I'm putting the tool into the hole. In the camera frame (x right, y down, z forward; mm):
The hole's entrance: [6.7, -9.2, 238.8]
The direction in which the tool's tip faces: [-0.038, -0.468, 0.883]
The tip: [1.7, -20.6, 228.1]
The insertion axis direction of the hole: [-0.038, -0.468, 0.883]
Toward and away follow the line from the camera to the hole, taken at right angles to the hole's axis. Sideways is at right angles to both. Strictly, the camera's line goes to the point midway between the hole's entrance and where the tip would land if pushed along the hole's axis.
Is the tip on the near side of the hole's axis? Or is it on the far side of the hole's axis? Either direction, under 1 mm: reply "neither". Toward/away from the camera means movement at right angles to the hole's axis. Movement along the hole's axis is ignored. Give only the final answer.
Near side
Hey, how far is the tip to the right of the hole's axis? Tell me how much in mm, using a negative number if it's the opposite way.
-3
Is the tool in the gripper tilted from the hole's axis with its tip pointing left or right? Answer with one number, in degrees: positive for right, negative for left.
0
